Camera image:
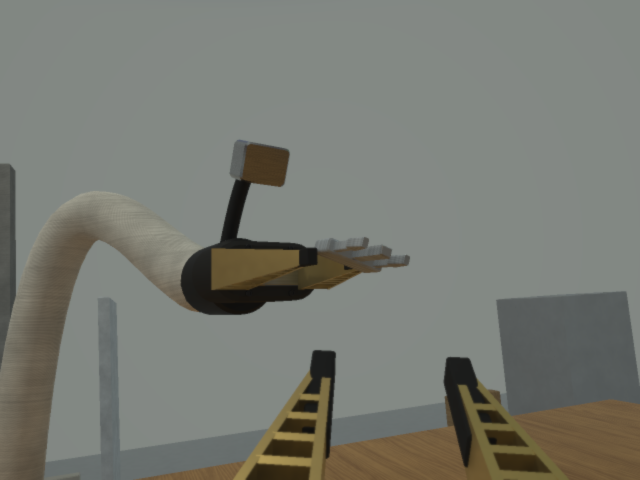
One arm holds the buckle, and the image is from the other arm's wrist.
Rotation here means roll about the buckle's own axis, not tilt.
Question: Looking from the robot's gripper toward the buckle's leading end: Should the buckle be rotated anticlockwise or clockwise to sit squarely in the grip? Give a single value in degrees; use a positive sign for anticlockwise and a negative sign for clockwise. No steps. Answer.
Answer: -17.2
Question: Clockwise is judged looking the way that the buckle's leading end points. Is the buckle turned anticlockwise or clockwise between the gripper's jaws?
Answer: Anticlockwise
